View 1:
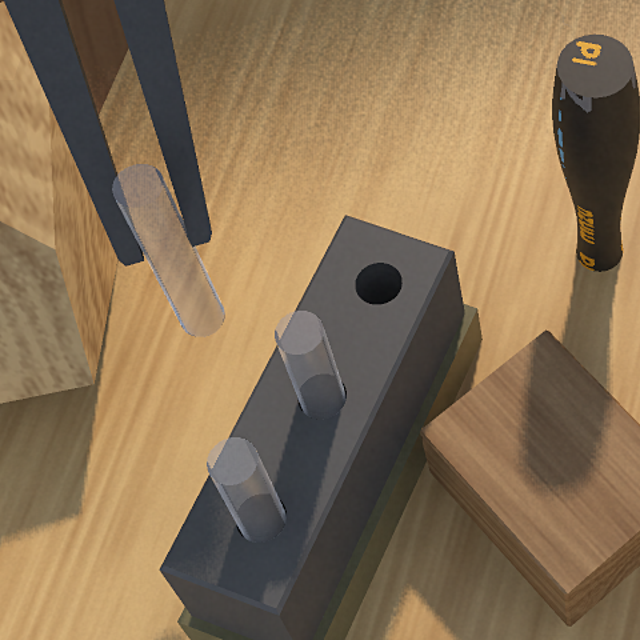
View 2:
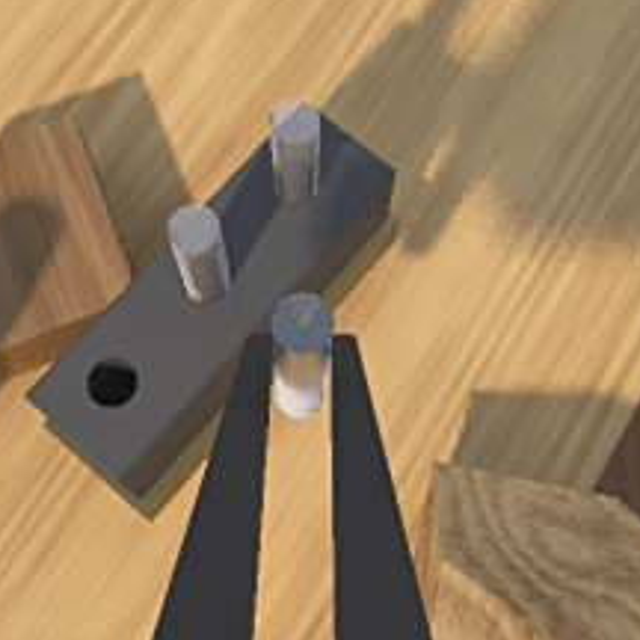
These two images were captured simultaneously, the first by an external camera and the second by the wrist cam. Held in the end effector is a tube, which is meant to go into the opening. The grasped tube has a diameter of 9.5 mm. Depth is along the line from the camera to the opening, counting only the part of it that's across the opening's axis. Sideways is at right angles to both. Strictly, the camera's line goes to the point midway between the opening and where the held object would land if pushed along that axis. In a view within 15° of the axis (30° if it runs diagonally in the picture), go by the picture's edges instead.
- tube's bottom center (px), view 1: (203, 318)
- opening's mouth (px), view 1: (378, 283)
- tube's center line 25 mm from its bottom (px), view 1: (176, 263)
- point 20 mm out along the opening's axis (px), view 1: (367, 239)
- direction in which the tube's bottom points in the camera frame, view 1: [0.01, 0.52, 0.85]
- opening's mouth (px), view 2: (112, 382)
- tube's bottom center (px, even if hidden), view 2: (299, 394)
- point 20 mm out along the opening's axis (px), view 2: (95, 359)
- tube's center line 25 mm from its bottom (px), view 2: (300, 367)
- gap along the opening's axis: 3 mm
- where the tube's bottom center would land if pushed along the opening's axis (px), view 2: (299, 397)
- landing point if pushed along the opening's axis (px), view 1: (206, 324)

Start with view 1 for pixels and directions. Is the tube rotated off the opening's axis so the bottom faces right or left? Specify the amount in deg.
1° right

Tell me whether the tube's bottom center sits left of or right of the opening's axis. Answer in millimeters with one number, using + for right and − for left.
-37

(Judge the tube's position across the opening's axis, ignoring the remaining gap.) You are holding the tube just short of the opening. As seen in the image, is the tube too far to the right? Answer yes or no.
No

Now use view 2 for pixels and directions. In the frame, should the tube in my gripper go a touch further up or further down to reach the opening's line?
up
